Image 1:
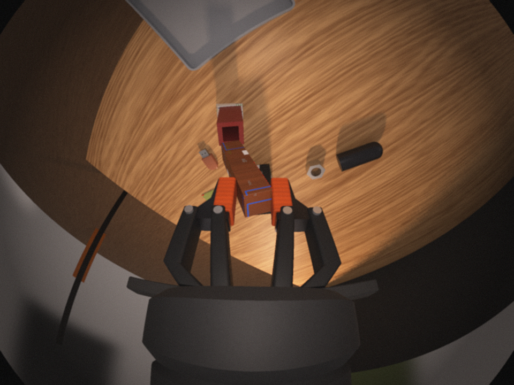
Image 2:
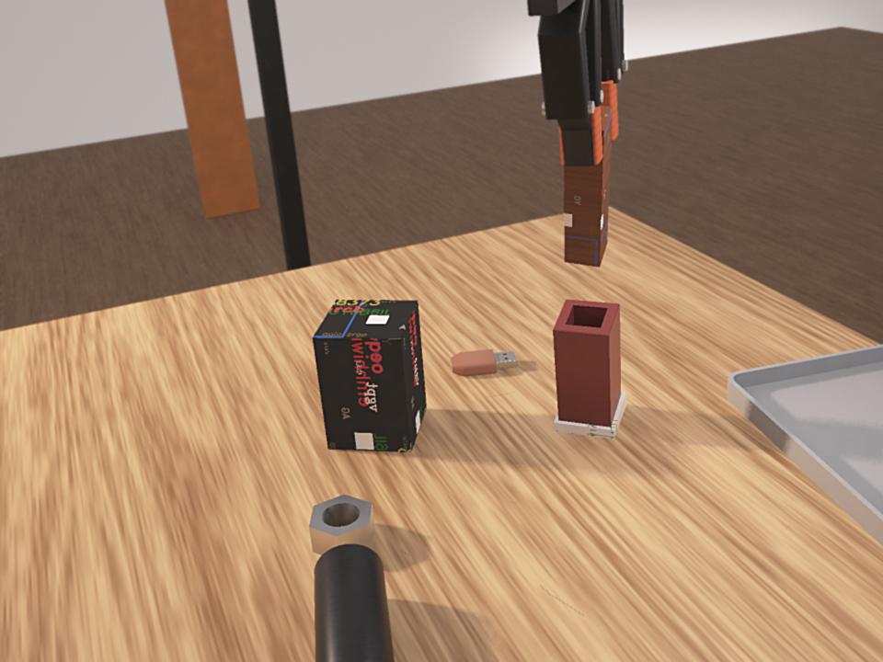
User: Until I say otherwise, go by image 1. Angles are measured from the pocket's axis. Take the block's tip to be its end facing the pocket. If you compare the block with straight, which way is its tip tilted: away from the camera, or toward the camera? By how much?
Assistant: Away from the camera, 5.8 degrees

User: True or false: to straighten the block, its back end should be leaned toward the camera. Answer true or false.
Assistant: false

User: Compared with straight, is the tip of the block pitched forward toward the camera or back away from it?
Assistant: The tip is pitched back away from the camera.

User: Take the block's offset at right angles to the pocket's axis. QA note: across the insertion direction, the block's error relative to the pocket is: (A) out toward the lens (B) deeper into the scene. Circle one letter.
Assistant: A

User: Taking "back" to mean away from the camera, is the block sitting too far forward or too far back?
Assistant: too far forward

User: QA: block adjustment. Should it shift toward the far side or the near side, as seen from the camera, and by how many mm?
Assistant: Far side, 0.8 mm

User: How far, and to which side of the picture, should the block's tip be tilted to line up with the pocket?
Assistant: 11.3° to the right

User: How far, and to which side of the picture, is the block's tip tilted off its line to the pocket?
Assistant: 11.3° to the left

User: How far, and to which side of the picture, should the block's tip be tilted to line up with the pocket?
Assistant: 11.3° to the right
